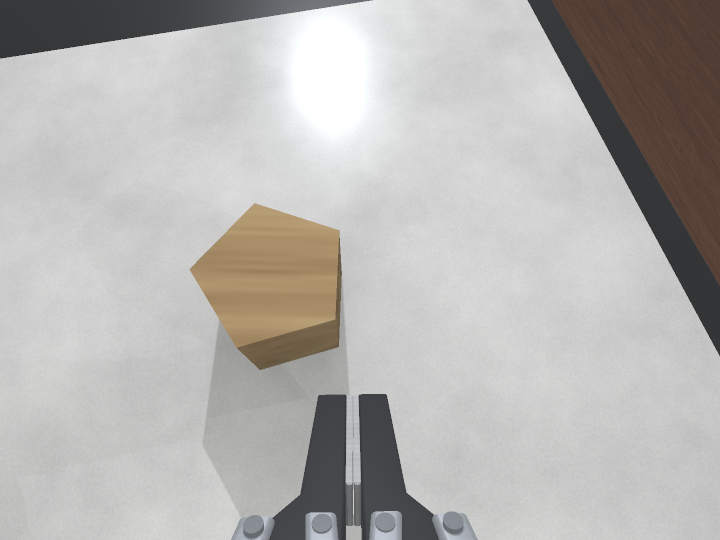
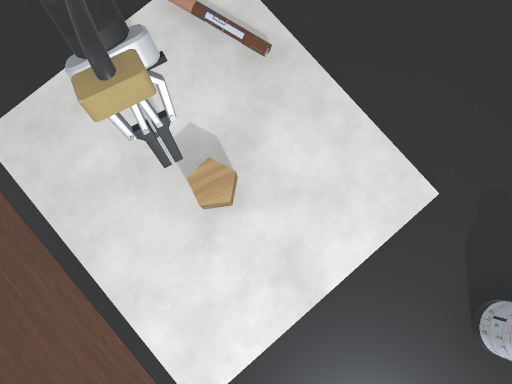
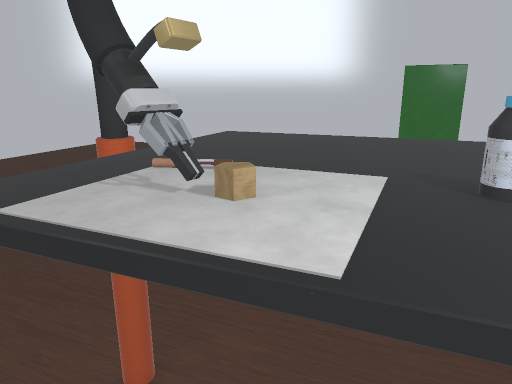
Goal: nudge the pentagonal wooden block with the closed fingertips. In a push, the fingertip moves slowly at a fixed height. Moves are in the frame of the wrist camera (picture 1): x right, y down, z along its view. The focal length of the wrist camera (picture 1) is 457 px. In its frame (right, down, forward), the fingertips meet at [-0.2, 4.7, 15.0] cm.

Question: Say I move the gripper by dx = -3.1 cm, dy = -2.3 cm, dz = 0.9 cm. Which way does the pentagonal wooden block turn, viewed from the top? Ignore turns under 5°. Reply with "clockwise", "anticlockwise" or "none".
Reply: clockwise

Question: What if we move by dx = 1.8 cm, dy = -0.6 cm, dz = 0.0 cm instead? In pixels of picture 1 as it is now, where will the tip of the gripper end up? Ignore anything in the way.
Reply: [408, 393]

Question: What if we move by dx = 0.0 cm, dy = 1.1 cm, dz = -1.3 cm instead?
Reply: [352, 465]

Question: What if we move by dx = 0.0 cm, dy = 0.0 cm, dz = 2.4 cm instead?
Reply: [353, 393]
